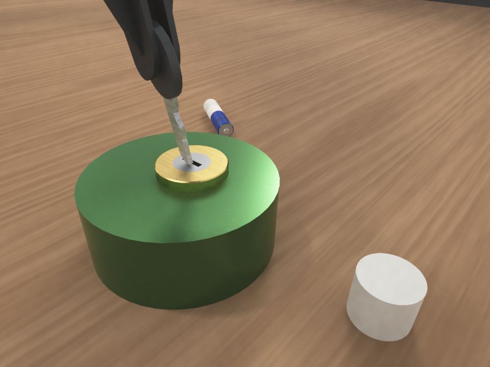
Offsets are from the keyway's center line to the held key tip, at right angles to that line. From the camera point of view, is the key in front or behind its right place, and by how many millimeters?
In front, 1.7 mm

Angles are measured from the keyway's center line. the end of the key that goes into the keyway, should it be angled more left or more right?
left

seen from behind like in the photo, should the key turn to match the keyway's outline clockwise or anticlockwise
anticlockwise

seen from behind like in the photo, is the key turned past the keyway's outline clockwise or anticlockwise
clockwise

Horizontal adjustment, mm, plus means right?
1.0 mm

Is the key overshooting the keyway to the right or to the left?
left

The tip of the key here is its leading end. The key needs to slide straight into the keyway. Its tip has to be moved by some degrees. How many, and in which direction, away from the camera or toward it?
4 degrees, away from the camera.

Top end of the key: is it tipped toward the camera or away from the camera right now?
away
